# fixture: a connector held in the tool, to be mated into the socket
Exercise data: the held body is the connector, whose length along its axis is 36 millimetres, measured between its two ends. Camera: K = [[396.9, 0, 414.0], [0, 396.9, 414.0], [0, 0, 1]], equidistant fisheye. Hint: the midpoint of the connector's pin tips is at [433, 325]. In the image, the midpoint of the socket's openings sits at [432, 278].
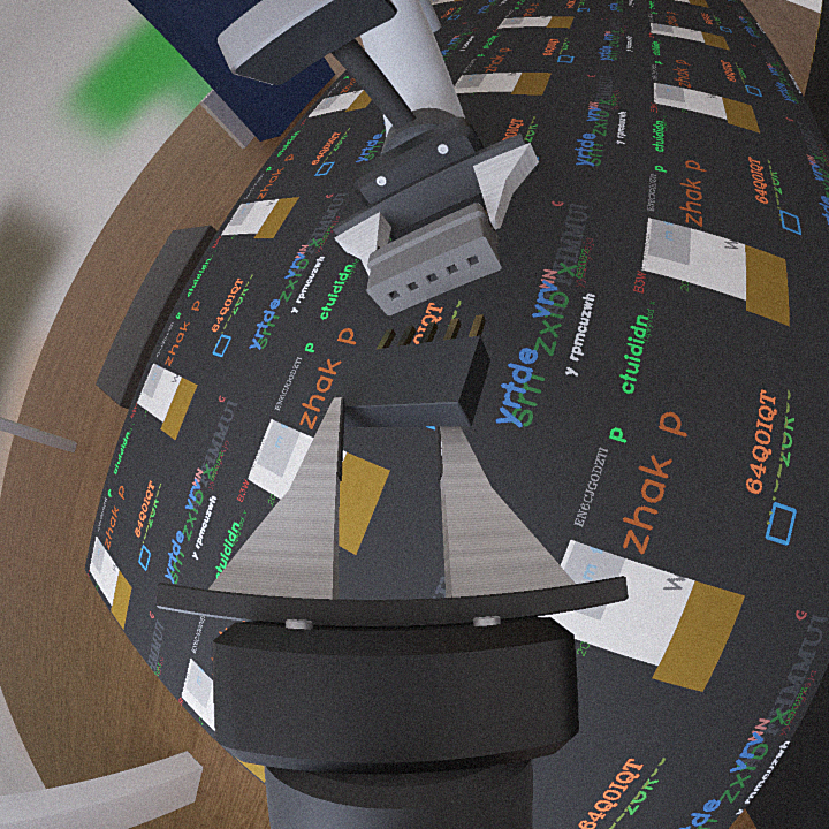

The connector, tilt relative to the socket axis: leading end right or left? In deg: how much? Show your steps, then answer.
Leading end at [433, 325]
30 mm back along its center line: [400, 397]
If it were straight, that would be at [434, 403]
The difference has a component of 33.6 px left
At about 3.78 px/mm, that's 33.6 / 3.78 = 8.9 mm
Its tail end leans asin(8.9 / 30) = 17° that way, so its leading end points right
Answer: 17° right

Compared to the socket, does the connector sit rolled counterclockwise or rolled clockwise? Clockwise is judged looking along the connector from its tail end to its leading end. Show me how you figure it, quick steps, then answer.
Across its leading end, its midline runs from [388, 332] to [484, 317]
Matched to the socket, that would run from [390, 334] to [483, 314]
So it's rolled about 4° clockwise
Answer: Clockwise

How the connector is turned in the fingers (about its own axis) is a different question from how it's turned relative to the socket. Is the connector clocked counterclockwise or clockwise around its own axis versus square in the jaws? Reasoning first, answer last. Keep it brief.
Across its leading end, its midline runs from [388, 332] to [484, 317]
Square in the fingers, that would run from [381, 311] to [486, 340]
So it's rolled about 30° counterclockwise
Answer: Counterclockwise
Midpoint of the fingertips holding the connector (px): [389, 401]
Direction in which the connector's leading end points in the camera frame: [0.32, -0.78, 0.54]
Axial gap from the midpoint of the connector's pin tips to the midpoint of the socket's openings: 24.0 mm
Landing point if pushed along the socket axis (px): [432, 279]
